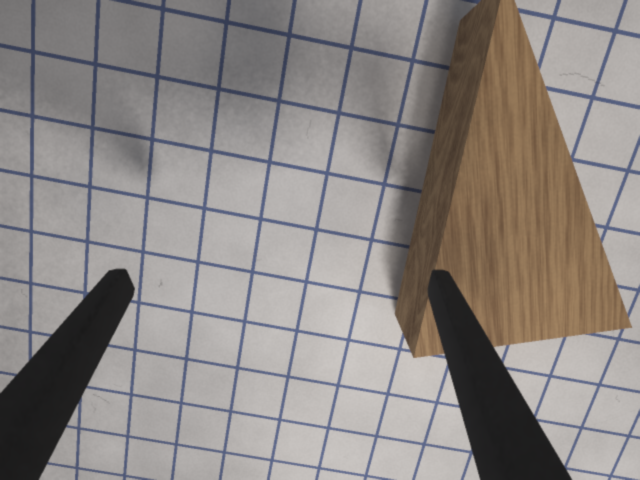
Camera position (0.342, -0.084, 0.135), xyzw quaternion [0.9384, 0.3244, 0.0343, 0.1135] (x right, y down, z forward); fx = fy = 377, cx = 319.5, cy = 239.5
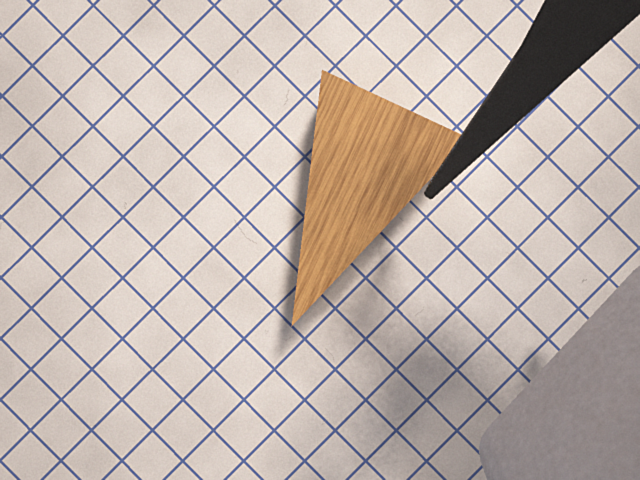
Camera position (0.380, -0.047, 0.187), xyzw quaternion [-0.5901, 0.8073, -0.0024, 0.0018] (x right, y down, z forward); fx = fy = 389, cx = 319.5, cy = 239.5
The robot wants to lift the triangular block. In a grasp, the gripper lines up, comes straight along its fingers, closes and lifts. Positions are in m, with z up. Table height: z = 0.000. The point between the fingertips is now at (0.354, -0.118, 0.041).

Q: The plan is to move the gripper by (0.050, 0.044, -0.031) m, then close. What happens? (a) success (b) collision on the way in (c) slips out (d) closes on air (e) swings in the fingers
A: a

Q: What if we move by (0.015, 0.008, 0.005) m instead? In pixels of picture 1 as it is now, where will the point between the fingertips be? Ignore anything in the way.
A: (345, 297)
